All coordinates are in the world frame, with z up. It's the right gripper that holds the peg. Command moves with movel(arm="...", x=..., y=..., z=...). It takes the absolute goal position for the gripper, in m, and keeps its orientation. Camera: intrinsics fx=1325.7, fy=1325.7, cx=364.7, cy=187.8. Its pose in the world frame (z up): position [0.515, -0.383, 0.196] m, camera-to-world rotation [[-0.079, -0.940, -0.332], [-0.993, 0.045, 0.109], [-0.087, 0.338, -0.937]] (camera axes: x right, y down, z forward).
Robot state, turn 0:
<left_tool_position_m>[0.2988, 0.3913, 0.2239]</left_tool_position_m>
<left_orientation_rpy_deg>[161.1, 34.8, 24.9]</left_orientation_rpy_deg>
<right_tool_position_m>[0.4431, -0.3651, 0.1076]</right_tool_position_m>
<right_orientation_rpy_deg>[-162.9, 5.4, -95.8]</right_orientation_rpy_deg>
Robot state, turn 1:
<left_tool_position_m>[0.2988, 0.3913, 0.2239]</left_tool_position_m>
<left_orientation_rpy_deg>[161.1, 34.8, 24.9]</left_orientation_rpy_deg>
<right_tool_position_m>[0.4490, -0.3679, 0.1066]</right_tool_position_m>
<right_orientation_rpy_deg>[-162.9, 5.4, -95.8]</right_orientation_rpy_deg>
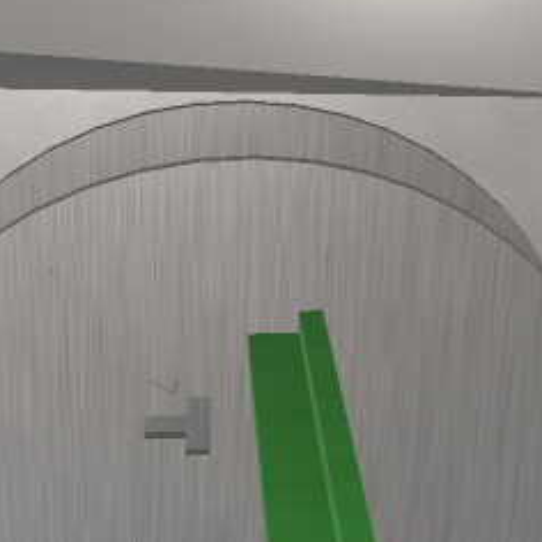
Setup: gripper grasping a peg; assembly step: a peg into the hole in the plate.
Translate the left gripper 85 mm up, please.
movel(arm="left", x=0.2988, y=0.3913, z=0.3089)
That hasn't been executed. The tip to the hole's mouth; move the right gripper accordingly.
movel(arm="right", x=0.4271, y=-0.3478, z=0.0860)
